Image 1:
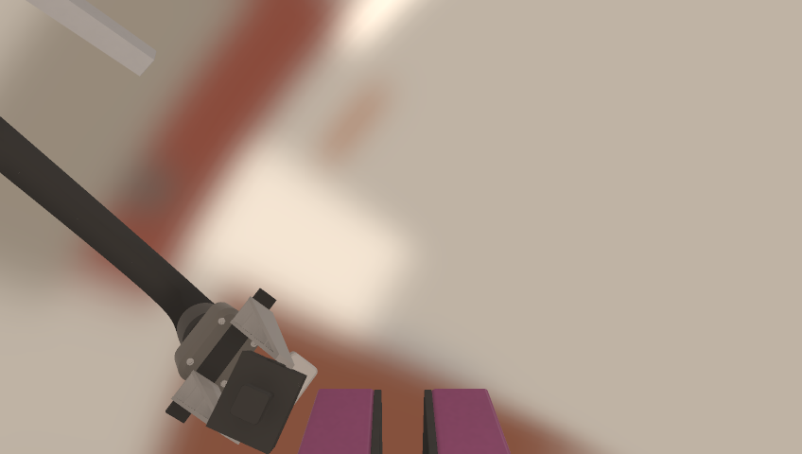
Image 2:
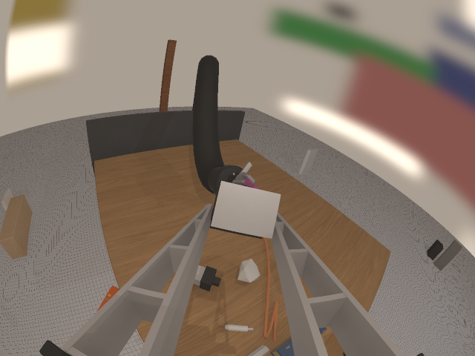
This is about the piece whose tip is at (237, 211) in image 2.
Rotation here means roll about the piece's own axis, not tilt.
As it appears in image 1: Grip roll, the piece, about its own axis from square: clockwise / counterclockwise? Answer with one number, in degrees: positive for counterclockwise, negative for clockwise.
10.7

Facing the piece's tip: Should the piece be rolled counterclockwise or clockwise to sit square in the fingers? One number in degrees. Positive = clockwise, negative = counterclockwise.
10.7

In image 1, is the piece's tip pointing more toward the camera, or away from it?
Toward

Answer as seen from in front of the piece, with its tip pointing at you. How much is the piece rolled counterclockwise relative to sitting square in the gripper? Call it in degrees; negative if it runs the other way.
10.7
